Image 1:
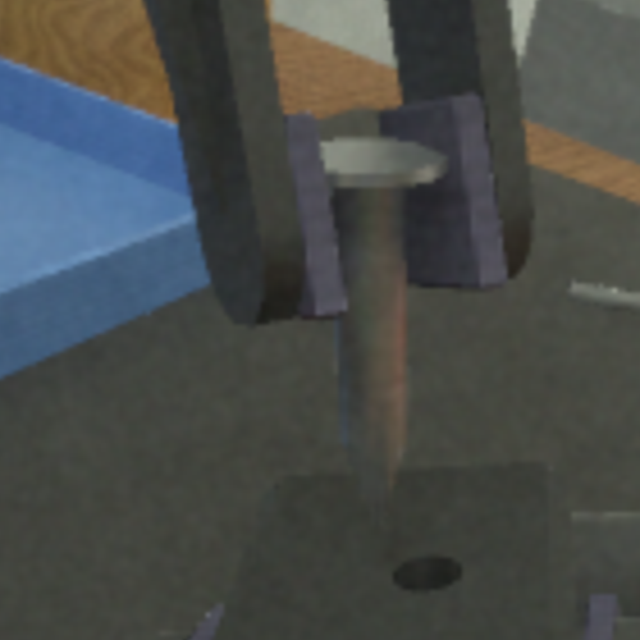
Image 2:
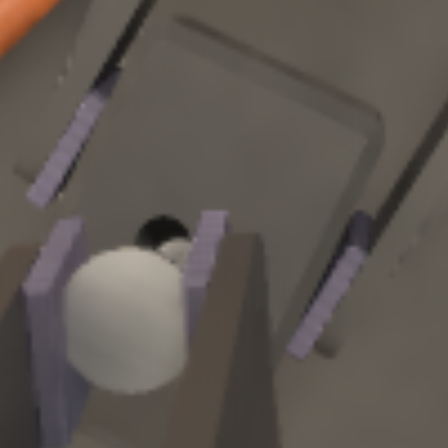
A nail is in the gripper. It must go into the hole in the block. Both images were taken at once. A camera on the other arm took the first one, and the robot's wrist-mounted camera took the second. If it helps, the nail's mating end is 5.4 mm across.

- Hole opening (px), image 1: (427, 573)
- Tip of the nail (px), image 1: (377, 524)
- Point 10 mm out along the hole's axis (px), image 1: (417, 463)
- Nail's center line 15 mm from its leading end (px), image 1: (372, 347)
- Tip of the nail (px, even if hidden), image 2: (194, 251)
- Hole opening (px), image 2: (163, 243)
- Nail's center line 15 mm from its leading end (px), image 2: (164, 282)
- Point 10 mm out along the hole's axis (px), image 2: (149, 262)
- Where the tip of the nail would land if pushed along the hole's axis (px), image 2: (200, 241)
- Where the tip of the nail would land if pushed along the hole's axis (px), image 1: (383, 587)

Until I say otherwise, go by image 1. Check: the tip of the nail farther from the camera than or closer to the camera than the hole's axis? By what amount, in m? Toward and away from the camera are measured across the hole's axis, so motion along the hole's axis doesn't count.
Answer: 0.0015 m closer

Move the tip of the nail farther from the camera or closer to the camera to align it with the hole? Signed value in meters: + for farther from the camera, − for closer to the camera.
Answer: 0.0015

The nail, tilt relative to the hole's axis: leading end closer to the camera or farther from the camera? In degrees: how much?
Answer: 1.4° closer

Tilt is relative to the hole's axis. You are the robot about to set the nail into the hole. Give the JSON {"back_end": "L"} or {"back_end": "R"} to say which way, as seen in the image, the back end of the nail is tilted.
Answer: {"back_end": "R"}

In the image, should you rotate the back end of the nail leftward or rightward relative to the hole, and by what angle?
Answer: Leftward, 3.8°

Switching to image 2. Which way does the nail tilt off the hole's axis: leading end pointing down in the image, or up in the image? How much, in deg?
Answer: 0.1° up
